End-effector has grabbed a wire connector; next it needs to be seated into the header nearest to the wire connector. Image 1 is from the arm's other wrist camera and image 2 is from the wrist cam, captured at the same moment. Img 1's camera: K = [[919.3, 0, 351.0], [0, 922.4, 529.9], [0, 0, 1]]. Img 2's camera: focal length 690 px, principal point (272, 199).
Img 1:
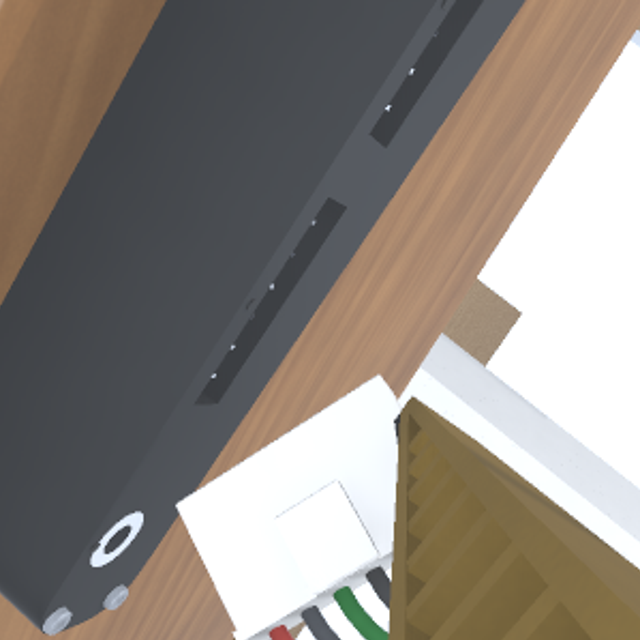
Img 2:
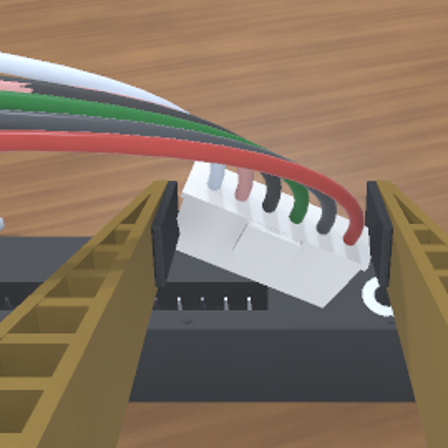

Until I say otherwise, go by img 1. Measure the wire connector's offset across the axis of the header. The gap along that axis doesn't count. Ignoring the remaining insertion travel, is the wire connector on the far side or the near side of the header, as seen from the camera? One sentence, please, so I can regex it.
It is on the far side.
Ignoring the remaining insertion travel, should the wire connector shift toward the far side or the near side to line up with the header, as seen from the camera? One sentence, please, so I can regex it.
It should shift toward the near side.
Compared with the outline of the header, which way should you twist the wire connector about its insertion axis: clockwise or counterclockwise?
Twist it counterclockwise.
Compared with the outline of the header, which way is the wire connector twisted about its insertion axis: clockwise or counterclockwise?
It's twisted clockwise.
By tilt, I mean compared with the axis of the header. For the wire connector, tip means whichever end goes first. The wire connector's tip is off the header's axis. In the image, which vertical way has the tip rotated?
Up
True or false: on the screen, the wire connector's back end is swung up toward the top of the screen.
False
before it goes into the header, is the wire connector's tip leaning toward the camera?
no
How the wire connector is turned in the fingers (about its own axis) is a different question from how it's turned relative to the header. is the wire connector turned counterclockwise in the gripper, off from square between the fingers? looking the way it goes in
no
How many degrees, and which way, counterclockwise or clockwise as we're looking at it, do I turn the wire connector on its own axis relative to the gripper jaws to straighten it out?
16 degrees counterclockwise
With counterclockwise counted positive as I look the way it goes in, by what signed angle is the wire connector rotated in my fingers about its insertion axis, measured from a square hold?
-16°
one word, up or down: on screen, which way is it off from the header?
down
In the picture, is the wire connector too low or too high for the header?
It's too low in the picture.
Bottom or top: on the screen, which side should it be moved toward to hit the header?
top
